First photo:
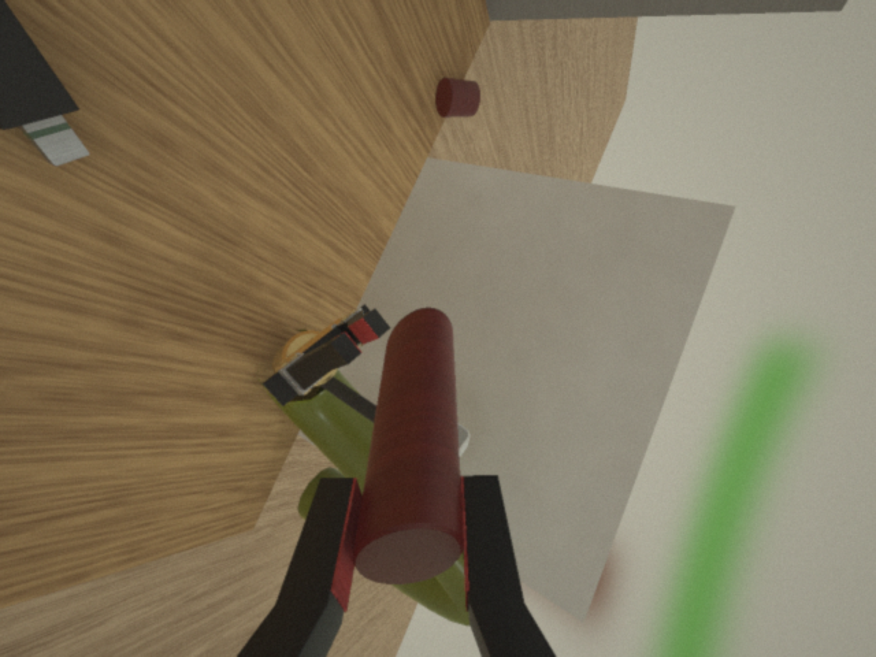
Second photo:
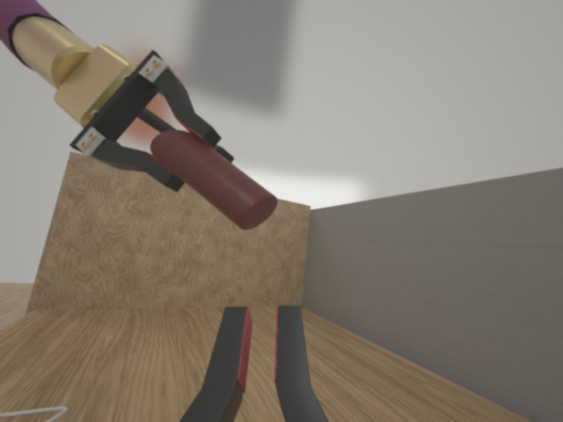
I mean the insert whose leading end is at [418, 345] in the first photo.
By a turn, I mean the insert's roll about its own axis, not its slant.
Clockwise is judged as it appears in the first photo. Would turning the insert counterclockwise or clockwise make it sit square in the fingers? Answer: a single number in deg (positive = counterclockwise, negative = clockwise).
22
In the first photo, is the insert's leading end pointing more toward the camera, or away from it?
away
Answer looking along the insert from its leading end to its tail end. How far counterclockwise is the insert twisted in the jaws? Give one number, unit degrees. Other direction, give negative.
22
